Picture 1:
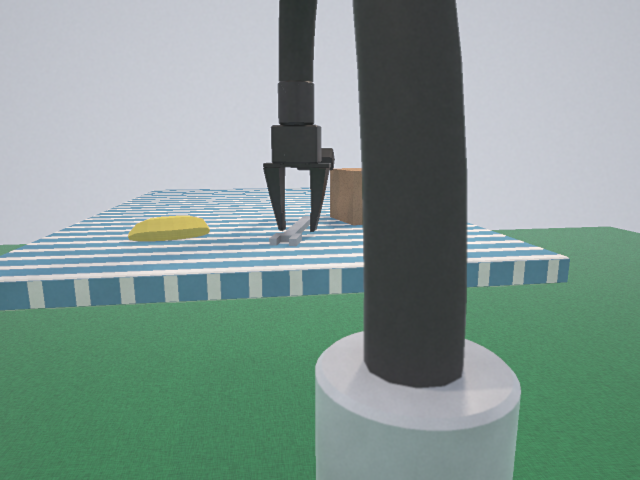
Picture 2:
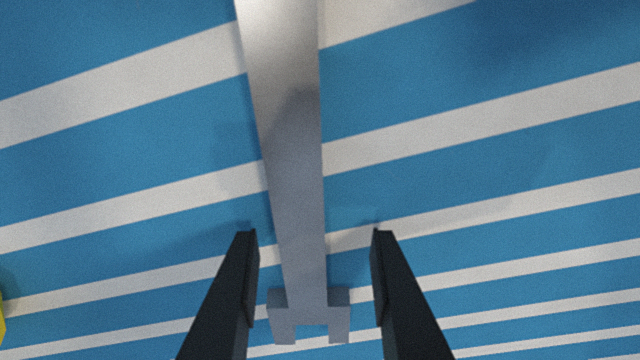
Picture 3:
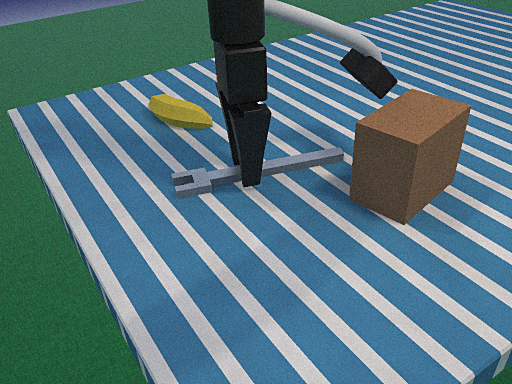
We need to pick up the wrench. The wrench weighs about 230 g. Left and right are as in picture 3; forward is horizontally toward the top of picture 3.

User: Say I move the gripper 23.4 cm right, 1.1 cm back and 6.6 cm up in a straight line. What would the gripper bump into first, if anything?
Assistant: The box
